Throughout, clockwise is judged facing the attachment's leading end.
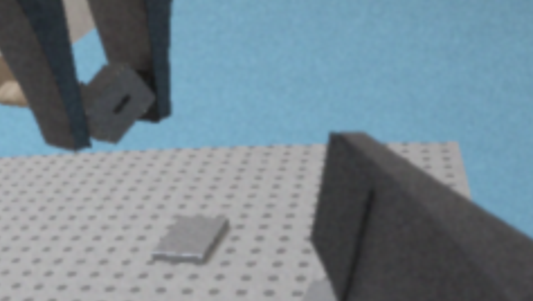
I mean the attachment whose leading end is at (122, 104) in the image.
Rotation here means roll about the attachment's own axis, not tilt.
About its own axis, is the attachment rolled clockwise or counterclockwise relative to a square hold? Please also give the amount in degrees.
29 degrees counterclockwise
